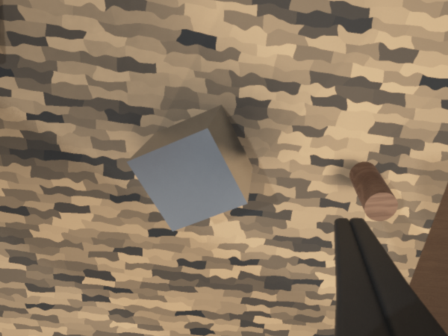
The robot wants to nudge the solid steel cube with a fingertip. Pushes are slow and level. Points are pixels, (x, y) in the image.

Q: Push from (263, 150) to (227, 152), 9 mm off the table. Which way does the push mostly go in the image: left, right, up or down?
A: left

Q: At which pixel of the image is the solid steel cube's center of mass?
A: (198, 165)

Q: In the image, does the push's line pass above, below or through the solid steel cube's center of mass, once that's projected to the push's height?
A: Through it

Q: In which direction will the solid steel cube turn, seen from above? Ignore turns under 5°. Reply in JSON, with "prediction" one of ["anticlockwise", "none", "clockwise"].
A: {"prediction": "none"}
